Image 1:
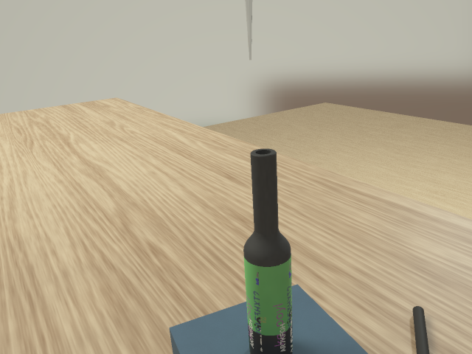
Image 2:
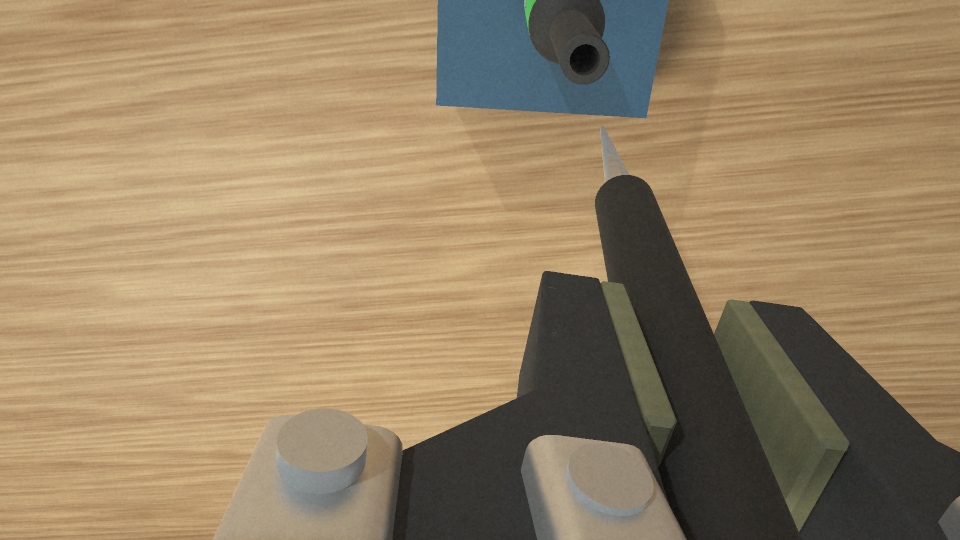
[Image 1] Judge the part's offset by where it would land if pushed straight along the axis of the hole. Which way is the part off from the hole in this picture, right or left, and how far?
Left, 5 mm
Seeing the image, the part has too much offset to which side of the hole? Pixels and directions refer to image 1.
The left
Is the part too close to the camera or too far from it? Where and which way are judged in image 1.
Too close
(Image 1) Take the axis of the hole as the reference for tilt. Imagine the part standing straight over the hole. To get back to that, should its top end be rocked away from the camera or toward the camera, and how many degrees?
Toward the camera, 5 degrees.
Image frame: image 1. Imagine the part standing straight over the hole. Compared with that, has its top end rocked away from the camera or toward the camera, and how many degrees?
Away from the camera, 5 degrees.
